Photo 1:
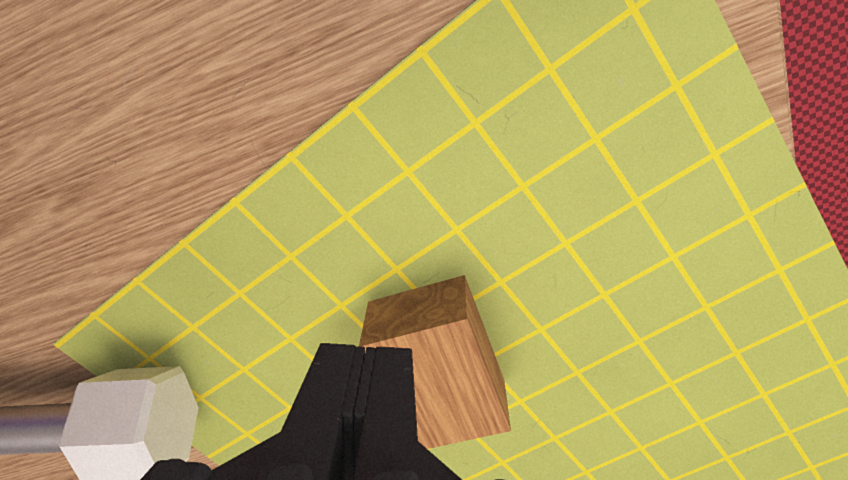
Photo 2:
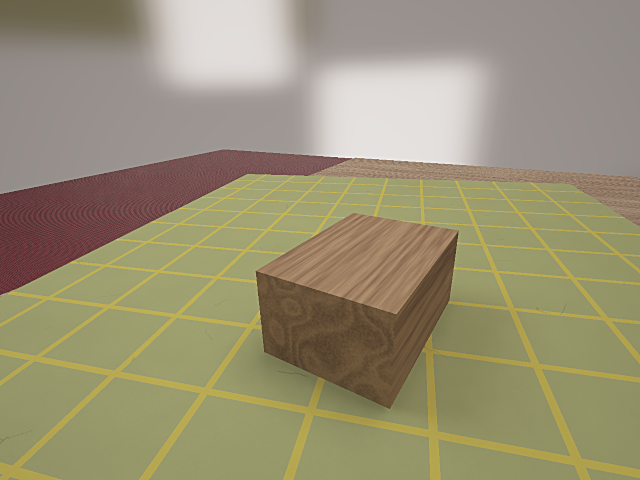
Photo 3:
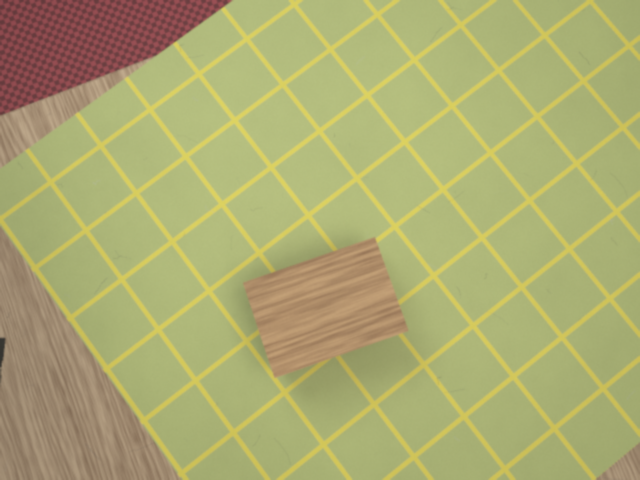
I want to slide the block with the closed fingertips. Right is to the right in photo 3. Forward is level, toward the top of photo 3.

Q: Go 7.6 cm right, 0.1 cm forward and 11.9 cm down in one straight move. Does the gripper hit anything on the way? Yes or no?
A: Yes
